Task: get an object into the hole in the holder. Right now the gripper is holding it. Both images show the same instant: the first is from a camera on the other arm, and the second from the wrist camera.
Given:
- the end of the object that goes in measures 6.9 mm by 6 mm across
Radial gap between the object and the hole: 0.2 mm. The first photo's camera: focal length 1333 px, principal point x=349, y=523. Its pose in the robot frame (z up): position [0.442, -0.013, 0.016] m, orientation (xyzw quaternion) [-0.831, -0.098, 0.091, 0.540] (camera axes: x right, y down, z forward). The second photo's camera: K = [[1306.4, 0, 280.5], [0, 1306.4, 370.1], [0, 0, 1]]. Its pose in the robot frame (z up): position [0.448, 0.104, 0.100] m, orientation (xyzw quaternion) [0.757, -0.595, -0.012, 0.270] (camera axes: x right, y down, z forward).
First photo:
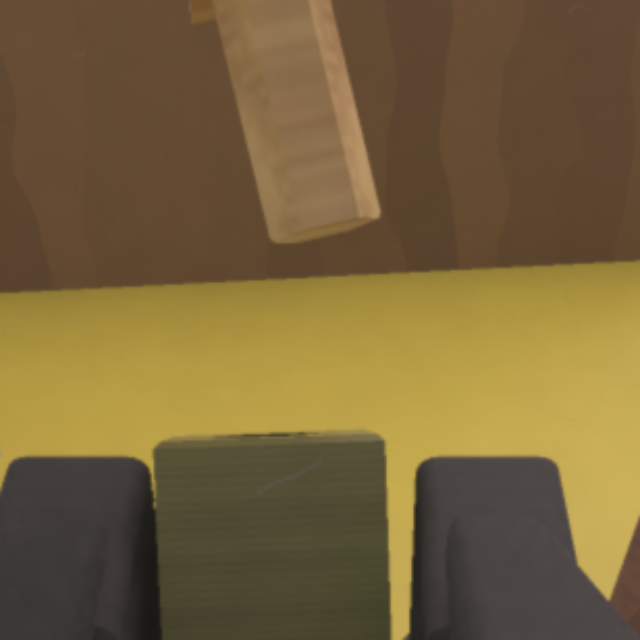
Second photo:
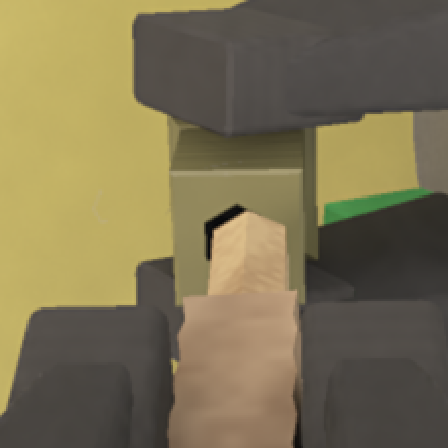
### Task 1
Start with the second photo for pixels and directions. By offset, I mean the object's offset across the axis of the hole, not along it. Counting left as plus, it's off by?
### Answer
-1.2 mm
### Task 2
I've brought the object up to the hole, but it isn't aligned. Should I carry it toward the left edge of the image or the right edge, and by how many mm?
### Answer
The left edge, 1.2 mm
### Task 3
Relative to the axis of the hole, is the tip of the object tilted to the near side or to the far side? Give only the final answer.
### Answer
near side
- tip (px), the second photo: x=251, y=244
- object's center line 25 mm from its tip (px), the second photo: x=240, y=433
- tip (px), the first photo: x=326, y=230
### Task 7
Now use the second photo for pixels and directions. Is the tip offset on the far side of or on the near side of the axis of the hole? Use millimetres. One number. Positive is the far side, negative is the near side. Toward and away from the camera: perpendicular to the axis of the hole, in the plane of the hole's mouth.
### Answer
-4.1
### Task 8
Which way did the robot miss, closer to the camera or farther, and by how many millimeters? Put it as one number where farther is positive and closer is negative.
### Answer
-4.1 mm
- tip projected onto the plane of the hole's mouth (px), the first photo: x=334, y=433
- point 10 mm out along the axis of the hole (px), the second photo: x=234, y=278
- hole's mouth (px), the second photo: x=238, y=240
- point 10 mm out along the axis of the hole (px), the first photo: x=263, y=272
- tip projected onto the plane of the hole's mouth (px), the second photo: x=255, y=200
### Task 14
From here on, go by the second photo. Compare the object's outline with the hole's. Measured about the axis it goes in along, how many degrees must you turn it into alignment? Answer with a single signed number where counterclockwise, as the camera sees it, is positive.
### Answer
-3 degrees
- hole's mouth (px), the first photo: x=270, y=435
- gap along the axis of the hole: 12.2 mm
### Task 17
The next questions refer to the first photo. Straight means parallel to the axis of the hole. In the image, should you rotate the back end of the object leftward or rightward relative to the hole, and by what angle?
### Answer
Rightward, 12°
